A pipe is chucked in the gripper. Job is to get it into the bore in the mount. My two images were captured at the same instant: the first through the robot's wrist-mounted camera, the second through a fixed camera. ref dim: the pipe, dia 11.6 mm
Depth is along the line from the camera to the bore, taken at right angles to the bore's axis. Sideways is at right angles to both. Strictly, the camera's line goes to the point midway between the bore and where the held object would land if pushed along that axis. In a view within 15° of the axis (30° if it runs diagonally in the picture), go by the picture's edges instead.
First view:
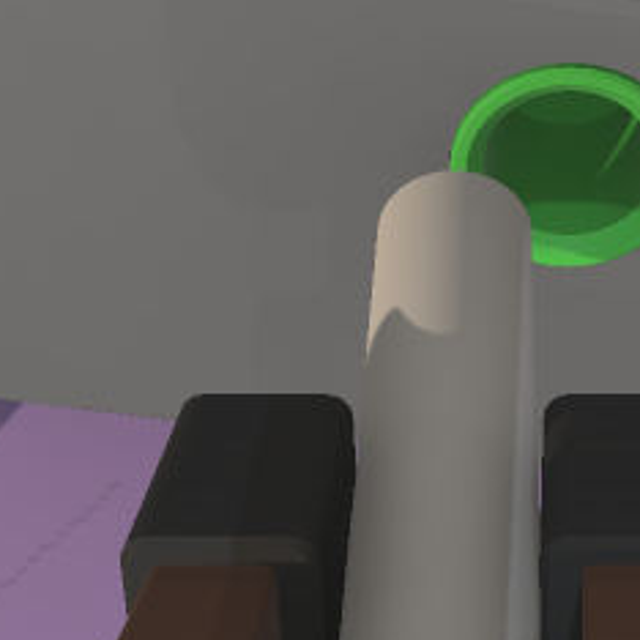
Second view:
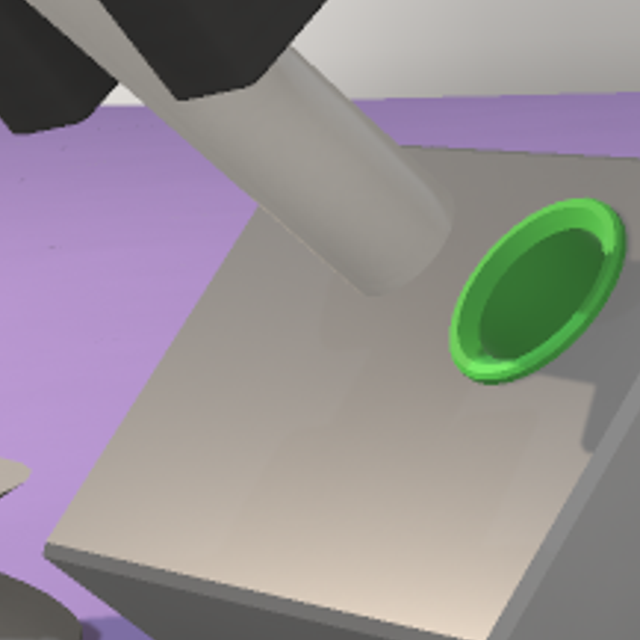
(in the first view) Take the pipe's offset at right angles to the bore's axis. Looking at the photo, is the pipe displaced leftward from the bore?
Yes

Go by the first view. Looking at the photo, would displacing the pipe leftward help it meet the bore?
No
